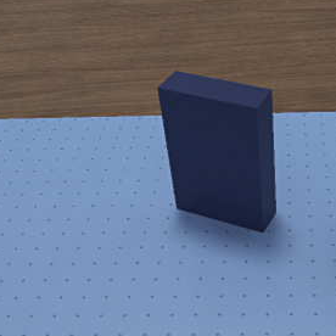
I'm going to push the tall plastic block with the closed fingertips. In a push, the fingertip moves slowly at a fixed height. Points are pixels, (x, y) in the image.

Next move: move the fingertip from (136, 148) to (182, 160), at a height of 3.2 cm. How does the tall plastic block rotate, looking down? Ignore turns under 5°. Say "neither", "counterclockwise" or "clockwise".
neither

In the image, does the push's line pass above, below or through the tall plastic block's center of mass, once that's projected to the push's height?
Through it

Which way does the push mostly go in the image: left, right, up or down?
right
